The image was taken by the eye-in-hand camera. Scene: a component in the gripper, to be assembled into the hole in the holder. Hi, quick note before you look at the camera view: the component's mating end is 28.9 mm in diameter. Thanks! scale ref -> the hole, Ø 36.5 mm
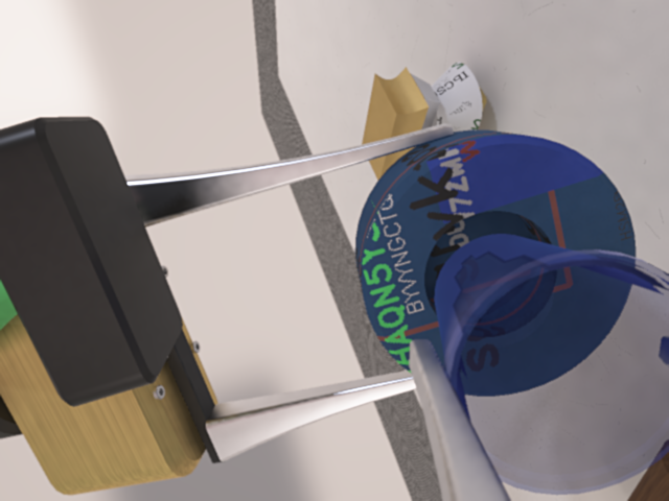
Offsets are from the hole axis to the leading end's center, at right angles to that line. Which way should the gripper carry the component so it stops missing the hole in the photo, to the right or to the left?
It should carry it to the right.
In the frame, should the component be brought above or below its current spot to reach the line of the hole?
Below
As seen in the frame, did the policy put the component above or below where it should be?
Above
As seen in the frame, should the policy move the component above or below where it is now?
Below
